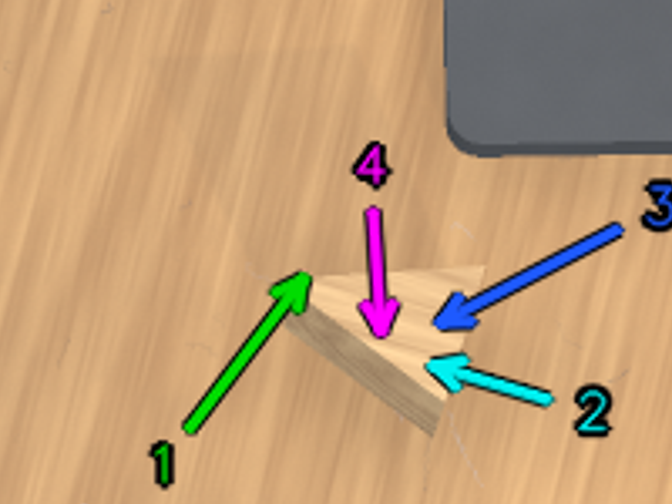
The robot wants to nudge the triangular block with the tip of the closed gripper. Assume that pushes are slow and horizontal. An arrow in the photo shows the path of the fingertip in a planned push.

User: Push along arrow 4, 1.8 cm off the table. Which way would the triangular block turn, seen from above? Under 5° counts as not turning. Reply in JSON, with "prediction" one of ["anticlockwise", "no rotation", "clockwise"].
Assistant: {"prediction": "anticlockwise"}
